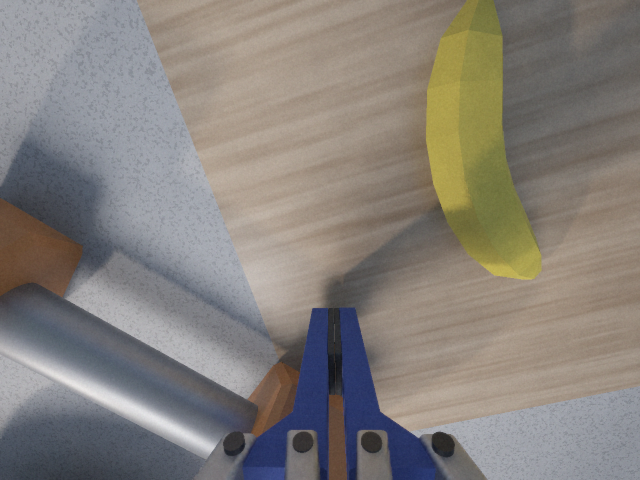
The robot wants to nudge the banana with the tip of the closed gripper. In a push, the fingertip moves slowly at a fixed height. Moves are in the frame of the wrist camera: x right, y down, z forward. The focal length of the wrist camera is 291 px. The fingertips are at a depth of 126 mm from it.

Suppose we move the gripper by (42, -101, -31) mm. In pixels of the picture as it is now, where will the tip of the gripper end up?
(465, 44)

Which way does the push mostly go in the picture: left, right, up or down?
up

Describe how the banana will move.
It slides, and turns clockwise by about 20° (seen from above).

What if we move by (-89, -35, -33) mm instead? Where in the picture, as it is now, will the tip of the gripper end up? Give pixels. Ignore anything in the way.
(59, 246)
